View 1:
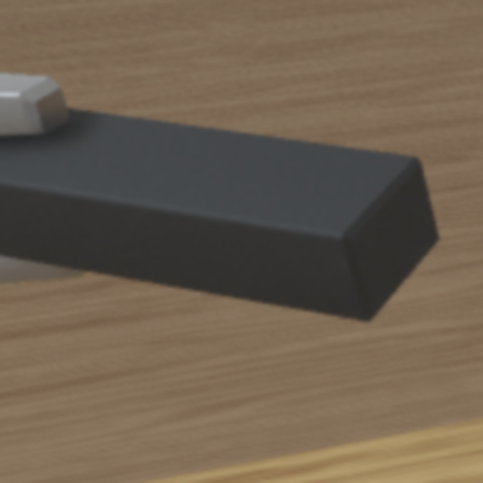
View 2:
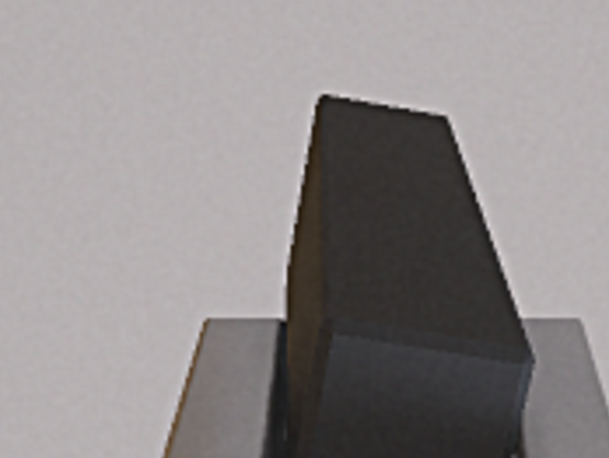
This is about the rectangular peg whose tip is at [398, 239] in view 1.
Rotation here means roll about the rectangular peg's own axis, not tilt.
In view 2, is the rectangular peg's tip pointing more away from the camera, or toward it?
Away
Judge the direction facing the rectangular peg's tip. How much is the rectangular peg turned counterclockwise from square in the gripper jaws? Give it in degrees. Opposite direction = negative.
11
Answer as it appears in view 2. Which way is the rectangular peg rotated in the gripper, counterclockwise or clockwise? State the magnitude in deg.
Clockwise, 11 degrees
